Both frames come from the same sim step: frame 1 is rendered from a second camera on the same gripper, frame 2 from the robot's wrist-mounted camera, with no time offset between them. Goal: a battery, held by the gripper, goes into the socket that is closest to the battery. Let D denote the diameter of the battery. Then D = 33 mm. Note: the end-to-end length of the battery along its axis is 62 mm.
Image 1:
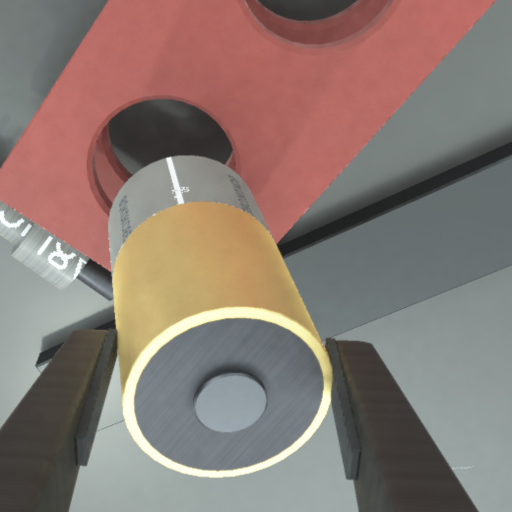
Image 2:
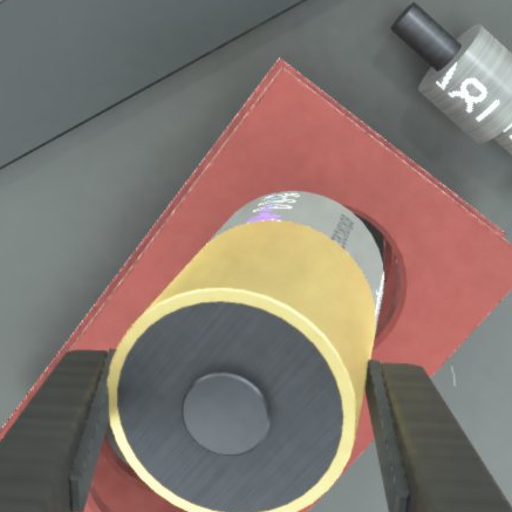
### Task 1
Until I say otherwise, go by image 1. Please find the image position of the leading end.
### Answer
(183,225)
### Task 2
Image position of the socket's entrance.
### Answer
(163,171)
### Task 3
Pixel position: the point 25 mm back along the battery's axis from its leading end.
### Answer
(198,282)
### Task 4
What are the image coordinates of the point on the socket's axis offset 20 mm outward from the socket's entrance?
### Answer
(155,207)
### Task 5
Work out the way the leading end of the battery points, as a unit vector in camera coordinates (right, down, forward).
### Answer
[-0.11, -0.50, 0.86]
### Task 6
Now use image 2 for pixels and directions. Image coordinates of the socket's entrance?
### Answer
(317,287)
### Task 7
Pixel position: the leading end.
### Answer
(294,277)
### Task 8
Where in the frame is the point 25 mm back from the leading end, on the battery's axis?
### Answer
(272,320)
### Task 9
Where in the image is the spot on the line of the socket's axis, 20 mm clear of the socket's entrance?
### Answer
(324,321)
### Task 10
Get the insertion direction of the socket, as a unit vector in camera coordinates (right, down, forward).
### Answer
[0.07, -0.31, 0.95]
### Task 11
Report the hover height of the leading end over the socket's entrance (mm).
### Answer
14.6
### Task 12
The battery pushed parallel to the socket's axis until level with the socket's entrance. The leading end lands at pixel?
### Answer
(292,255)
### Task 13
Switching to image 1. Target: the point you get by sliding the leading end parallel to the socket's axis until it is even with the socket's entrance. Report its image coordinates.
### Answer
(187,198)
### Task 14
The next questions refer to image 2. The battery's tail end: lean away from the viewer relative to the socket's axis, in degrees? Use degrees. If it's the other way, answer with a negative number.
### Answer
-2
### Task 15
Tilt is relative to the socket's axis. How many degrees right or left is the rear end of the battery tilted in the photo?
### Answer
10° left.
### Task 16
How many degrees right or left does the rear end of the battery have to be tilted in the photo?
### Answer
10° right.
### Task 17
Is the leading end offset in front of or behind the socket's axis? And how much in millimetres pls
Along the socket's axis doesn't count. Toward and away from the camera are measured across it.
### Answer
7.6 mm in front
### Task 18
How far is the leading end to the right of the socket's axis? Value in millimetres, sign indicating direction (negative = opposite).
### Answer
-4.1
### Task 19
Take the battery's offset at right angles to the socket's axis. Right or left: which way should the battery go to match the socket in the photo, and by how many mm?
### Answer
Right, 4.1 mm
